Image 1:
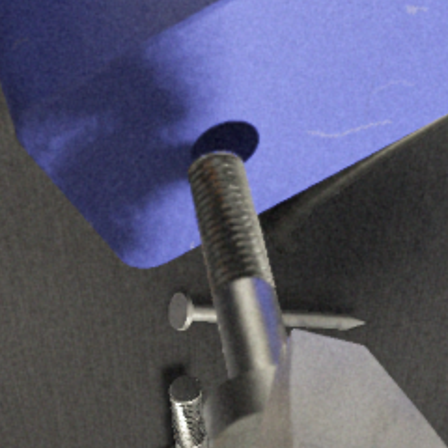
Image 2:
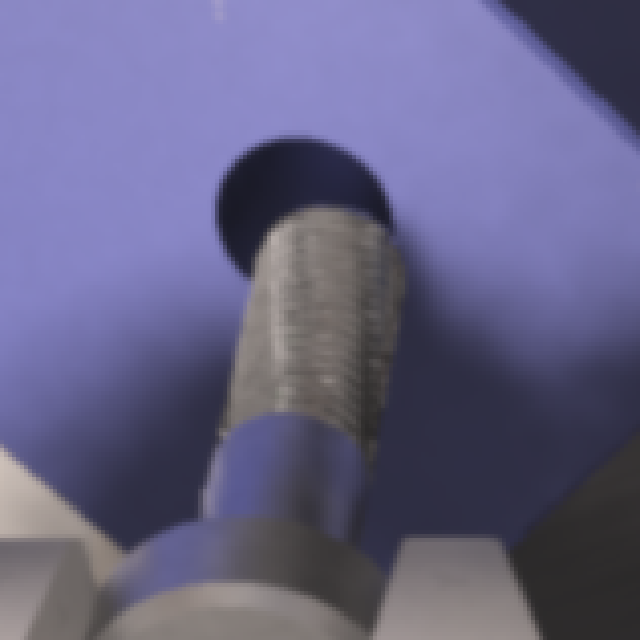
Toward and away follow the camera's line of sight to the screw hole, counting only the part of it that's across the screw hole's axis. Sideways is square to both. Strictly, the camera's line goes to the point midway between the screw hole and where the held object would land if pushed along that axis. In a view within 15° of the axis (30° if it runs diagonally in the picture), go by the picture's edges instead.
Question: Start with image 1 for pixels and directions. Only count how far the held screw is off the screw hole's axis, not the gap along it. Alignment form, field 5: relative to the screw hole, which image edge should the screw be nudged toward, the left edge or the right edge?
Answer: Right edge
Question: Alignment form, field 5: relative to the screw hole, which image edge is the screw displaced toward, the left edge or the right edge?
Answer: Left edge
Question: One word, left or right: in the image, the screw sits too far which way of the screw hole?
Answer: left
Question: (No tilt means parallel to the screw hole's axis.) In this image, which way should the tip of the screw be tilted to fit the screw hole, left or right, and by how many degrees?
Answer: Left, 9 degrees
